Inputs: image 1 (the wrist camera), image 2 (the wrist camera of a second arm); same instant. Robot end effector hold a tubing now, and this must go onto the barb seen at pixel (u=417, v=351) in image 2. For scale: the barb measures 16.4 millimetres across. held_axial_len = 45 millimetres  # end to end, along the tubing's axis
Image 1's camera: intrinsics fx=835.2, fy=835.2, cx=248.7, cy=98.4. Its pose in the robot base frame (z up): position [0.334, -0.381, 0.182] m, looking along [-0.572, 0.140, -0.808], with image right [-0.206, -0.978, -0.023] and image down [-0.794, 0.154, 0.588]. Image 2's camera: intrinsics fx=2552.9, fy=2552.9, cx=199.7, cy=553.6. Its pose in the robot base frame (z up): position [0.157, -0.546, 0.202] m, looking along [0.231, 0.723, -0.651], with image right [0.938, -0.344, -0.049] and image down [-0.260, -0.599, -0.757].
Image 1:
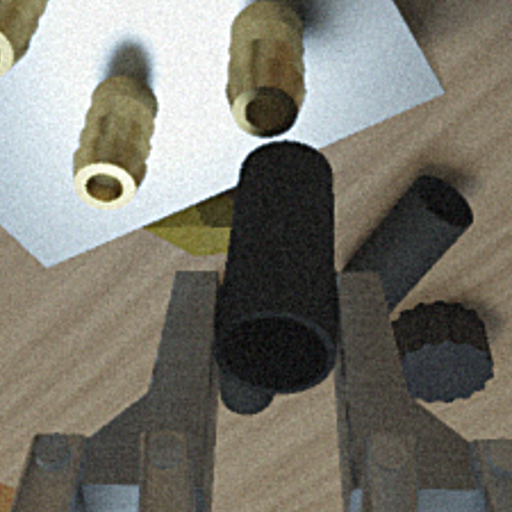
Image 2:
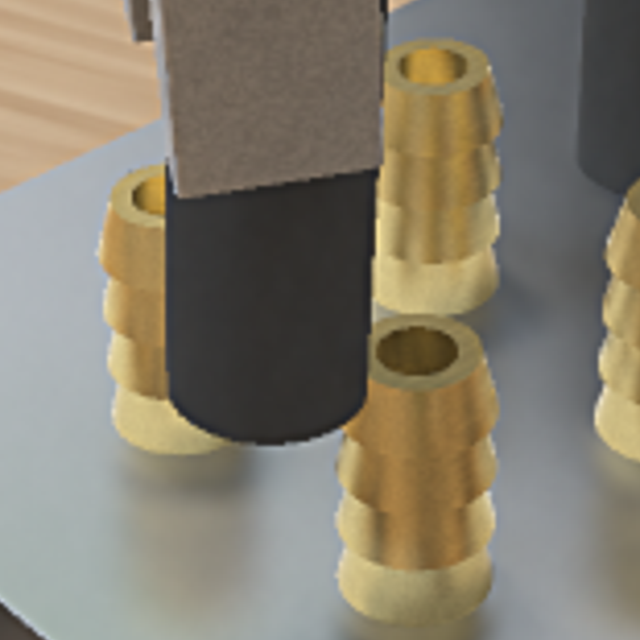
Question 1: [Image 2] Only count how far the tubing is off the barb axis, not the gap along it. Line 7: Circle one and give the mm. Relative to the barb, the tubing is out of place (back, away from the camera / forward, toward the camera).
Forward, toward the camera, 7.0 mm
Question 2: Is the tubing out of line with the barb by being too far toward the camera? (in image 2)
Yes
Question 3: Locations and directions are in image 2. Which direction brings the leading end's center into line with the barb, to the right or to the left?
Right
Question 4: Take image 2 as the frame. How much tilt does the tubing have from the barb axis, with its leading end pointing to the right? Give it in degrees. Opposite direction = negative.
-3
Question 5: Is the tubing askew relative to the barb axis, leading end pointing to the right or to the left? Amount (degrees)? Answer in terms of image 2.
3° left
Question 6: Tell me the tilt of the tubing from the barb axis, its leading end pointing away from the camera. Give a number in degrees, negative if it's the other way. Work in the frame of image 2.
-4
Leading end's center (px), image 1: [285, 177]
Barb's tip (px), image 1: [265, 112]
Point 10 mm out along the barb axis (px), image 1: [264, 145]
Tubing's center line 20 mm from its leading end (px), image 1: [281, 244]
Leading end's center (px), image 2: [266, 389]
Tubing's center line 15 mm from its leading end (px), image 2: [270, 253]
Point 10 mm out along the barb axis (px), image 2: [417, 266]
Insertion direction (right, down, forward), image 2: [0.05, 0.76, 0.65]
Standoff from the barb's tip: 0.9 mm
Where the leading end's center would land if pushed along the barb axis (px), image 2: [267, 397]
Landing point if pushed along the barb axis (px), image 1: [285, 174]
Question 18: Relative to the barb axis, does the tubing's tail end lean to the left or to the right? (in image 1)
Left
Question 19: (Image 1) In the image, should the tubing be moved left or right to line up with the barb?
Left
